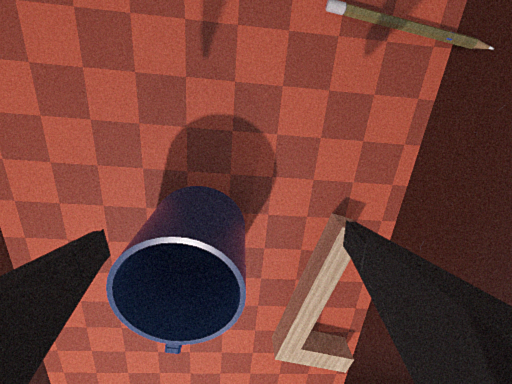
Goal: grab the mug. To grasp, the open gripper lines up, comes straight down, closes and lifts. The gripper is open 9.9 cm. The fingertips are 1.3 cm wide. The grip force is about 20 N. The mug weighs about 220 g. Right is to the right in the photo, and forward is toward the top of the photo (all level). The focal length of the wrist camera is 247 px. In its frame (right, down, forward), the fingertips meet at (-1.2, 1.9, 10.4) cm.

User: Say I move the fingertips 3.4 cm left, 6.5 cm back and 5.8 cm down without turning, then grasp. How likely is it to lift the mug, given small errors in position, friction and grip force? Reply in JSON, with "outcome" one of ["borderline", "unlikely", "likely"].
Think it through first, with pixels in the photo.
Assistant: Open fingertips: (119, 276) and (257, 270)
Their height above the table: 5.7 cm
Way in: clear.
The fingers overlap it by 2.8 cm from their tips.
Width at the pads: 8.3 cm
Once gripped, the pads press on it head-on.
Weight: about 220 g
Center of mass: (191, 256), 0.2 cm horizontally from the middle of where it's gripped
The pads can hold that.
Answer: {"outcome": "likely"}

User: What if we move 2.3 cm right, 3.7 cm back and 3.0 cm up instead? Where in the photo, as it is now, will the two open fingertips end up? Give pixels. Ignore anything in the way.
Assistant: (153, 376) and (422, 360)

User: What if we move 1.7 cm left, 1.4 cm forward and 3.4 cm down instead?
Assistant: (101, 184) and (292, 179)
